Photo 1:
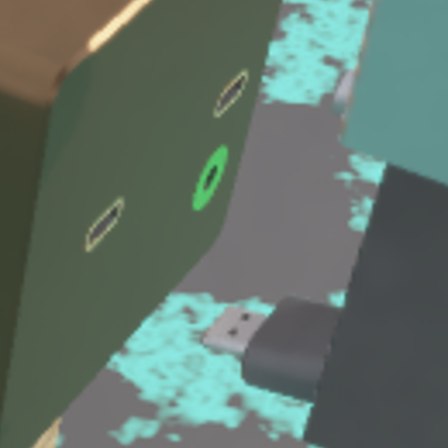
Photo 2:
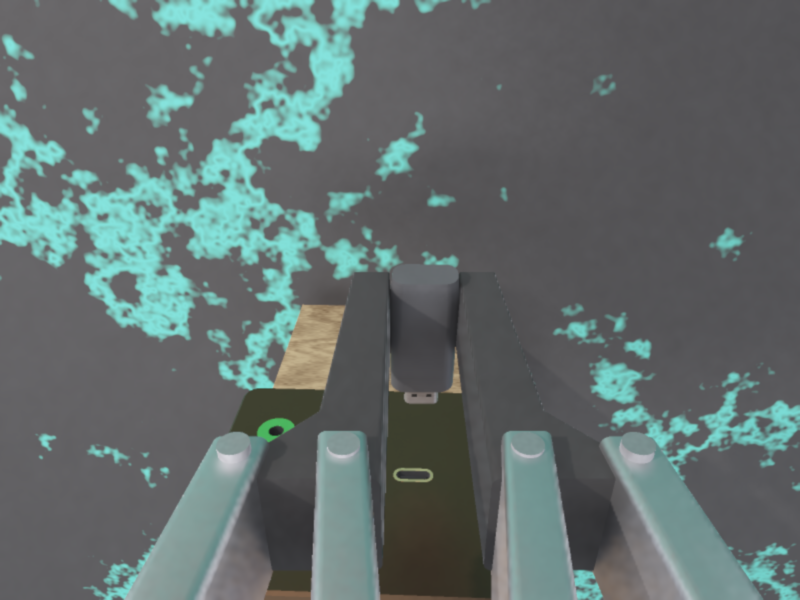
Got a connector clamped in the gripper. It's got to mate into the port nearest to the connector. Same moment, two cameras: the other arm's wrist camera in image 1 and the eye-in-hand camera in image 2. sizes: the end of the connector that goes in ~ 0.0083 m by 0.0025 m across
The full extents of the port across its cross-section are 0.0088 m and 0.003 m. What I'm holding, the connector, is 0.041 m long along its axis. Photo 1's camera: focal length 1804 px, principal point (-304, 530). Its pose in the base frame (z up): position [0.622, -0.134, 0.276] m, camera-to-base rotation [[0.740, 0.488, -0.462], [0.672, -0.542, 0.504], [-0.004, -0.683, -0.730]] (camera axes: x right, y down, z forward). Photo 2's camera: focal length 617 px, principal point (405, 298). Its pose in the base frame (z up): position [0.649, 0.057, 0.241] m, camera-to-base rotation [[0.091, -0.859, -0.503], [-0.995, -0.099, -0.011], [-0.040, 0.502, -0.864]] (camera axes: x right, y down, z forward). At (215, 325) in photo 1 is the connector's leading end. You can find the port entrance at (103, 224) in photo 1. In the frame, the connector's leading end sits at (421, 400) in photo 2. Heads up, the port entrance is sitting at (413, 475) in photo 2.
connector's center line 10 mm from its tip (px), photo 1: (287, 344)
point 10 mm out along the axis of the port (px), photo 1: (171, 252)
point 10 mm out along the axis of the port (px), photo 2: (413, 446)
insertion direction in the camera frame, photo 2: [0.00, 0.86, 0.50]
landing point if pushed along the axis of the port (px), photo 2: (420, 455)
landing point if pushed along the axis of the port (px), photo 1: (89, 272)
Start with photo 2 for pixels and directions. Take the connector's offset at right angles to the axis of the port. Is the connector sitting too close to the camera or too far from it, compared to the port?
Too far
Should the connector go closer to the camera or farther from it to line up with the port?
Closer
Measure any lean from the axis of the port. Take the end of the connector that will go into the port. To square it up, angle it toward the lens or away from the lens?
Toward the lens
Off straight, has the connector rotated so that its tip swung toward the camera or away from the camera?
Away from the camera
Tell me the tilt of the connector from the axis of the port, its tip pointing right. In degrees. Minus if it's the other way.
-0.5
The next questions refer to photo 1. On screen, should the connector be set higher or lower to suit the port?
higher
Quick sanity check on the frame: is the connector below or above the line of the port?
Below
